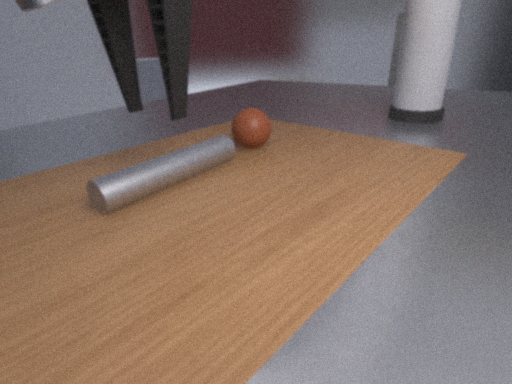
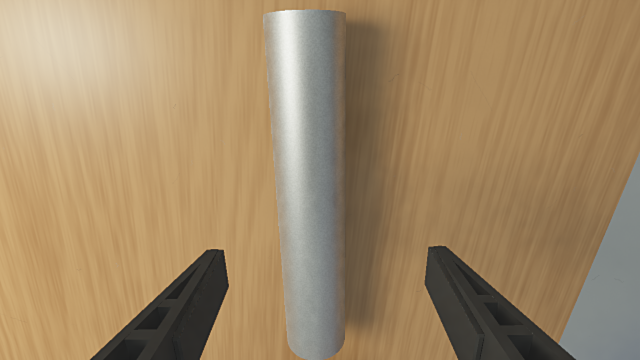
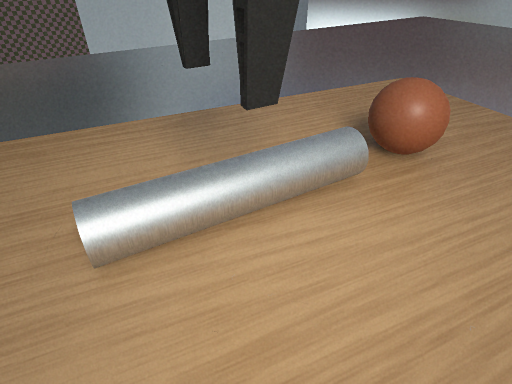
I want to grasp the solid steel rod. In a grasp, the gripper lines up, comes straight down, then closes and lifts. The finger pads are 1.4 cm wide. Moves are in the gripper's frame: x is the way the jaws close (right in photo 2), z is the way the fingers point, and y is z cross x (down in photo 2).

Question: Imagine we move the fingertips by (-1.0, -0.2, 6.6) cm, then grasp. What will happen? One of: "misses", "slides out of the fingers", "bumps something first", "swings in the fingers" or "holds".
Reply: holds

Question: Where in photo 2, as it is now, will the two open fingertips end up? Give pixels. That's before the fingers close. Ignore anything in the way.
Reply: (241, 188) and (367, 185)

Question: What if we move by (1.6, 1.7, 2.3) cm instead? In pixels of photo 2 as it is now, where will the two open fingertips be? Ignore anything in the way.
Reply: (286, 269) and (445, 267)

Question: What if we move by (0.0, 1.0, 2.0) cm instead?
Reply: (243, 258) and (408, 255)

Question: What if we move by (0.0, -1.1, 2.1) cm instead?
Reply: (238, 208) and (412, 205)
